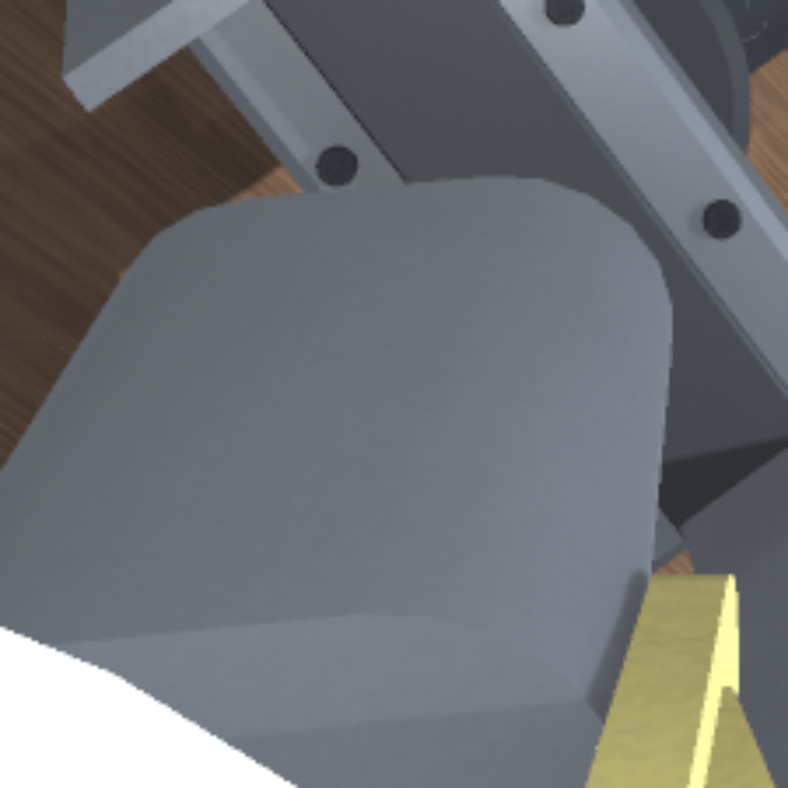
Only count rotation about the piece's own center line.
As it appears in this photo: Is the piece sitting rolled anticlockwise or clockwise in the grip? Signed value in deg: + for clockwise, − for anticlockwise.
-4

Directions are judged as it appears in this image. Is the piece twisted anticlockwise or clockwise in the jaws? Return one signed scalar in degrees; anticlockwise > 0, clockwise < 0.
4
